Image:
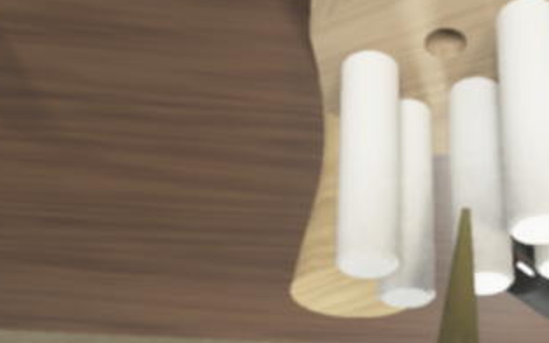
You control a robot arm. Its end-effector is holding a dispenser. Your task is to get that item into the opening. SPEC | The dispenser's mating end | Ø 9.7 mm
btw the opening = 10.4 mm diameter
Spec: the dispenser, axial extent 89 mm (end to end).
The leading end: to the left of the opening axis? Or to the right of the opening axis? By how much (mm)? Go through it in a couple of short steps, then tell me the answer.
Leading end at [466, 209], opening at [445, 43]
Gap along the axis ≈ 45.1 mm
Pushed straight in, it lands at [460, 42]
Its miss has a component of 15.0 px to the right
Scale that way ≈ 4.19 px/mm
Offset = 15.0 / 4.19 = 3.6 mm
=> 3.6 mm right
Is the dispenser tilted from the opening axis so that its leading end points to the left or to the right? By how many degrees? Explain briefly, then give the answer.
Leading end at [466, 209]
20 mm back along its center line: [461, 294]
If it were straight, that would be at [469, 293]
The difference has a component of 8.2 px to the left
At about 4.8 px/mm, that's 8.2 / 4.8 = 1.7 mm
Its tail end leans asin(1.7 / 20) = 5° that way, so its leading end points to the right
=> 5° right
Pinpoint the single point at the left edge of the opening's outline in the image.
[423, 44]
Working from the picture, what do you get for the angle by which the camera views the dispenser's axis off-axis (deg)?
62
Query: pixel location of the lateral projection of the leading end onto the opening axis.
[449, 209]
